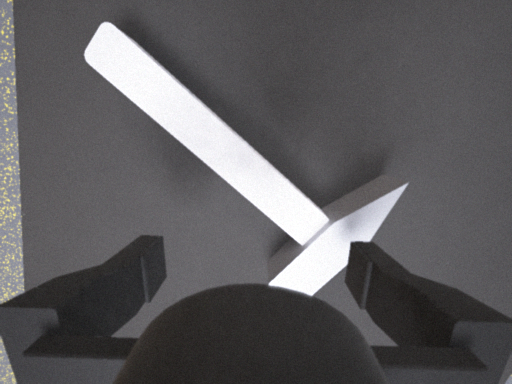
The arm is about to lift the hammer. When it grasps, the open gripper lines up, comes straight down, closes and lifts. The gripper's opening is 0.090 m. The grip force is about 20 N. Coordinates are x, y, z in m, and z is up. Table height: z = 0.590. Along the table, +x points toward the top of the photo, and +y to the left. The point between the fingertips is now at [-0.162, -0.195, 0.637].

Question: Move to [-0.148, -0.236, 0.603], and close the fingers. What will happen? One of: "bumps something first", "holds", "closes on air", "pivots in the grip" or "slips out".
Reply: bumps something first

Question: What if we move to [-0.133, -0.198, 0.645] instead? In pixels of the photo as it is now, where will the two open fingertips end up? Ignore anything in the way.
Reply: [156, 205] and [367, 211]

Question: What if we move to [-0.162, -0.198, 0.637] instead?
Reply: [170, 256] and [352, 261]

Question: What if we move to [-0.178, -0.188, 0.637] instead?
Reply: [155, 284] and [329, 289]
